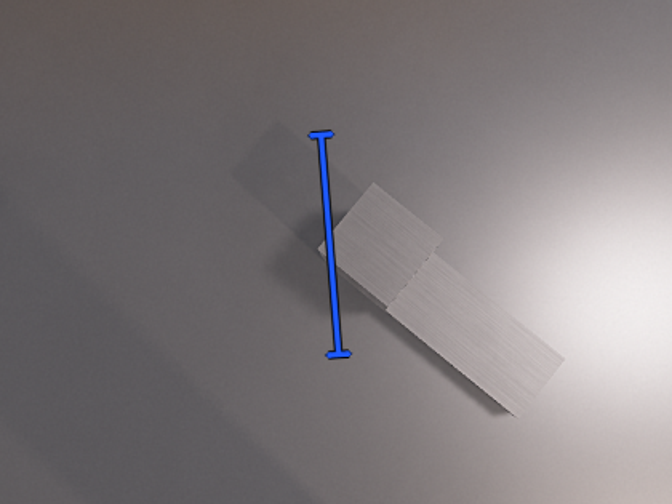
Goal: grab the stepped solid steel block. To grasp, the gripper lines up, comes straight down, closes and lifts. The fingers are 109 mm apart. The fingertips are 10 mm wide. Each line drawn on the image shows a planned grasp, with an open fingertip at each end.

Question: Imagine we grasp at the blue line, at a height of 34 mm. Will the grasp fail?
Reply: Yes
